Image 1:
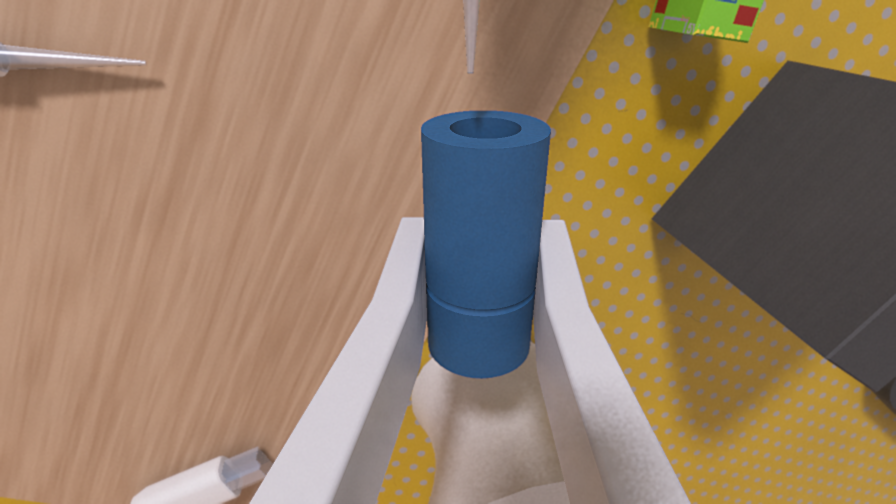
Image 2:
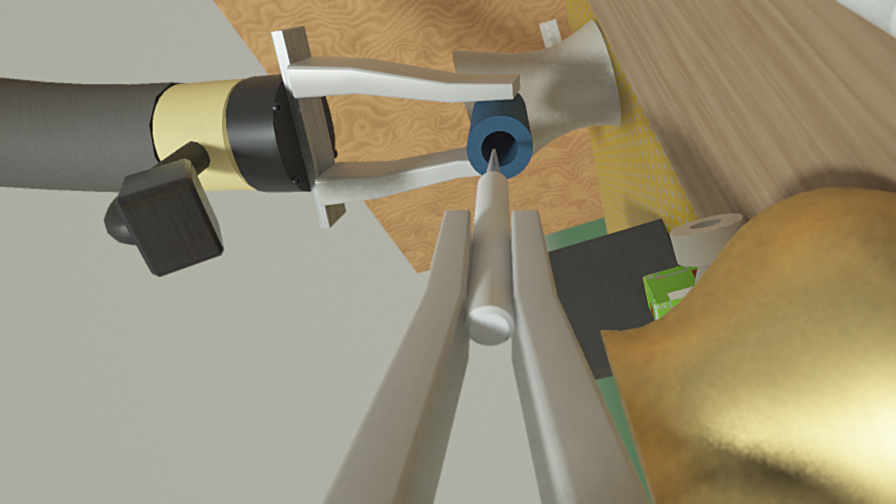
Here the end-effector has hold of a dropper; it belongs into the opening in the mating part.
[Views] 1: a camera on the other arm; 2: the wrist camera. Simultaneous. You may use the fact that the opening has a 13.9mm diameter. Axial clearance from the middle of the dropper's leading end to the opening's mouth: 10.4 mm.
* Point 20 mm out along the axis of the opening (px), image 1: (489, 13)
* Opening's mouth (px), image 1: (485, 127)
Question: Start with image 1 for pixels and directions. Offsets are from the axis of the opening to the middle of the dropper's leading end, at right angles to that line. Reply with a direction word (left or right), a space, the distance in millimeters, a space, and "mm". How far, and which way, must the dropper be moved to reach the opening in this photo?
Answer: right 3 mm
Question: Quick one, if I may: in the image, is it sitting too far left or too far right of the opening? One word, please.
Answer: left
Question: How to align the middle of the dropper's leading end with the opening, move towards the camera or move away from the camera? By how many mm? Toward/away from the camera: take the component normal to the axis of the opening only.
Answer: Away, 2 mm
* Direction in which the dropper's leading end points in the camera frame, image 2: [0.08, -0.49, 0.87]
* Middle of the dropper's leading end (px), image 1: (470, 72)
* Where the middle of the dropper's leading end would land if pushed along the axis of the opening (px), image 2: (494, 141)
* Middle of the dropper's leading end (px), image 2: (494, 150)
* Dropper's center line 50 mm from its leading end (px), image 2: (492, 207)
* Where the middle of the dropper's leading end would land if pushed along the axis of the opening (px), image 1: (469, 129)
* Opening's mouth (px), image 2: (499, 149)
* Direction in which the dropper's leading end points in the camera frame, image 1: [0.01, 0.86, 0.51]
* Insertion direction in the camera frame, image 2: [0.09, -0.49, 0.87]
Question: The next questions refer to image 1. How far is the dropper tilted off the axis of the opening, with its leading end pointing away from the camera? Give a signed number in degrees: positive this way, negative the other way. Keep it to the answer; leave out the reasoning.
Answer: 0
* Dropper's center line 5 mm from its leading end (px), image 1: (470, 43)
